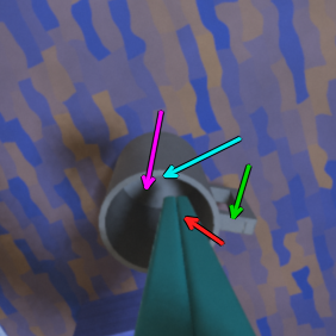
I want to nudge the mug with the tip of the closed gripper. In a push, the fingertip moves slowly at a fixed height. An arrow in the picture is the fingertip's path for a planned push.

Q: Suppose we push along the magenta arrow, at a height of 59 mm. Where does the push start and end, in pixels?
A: From (161, 112) to (146, 187)

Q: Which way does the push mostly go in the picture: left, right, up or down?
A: down

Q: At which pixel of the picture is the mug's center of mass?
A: (167, 191)

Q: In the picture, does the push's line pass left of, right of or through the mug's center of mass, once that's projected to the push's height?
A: Left of it

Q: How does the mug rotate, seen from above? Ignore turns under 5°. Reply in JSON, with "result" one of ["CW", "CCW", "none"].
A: {"result": "CCW"}
